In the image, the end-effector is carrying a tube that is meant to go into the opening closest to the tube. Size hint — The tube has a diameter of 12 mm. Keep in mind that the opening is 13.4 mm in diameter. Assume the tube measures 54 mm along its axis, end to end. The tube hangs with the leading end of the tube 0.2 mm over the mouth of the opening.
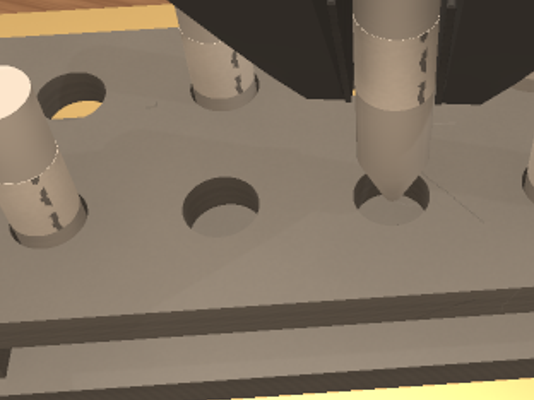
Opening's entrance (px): (391, 195)
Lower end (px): (392, 194)
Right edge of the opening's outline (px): (429, 195)
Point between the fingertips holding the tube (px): (395, 61)
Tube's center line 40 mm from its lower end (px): (396, 14)
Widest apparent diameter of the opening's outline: 77 px
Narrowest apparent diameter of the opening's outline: 59 px
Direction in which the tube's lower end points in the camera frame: [0.02, 0.61, 0.79]
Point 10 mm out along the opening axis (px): (392, 157)
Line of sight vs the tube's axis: 39°
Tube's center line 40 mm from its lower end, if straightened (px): (396, 13)
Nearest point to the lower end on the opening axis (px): (391, 194)
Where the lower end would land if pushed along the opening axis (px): (392, 195)
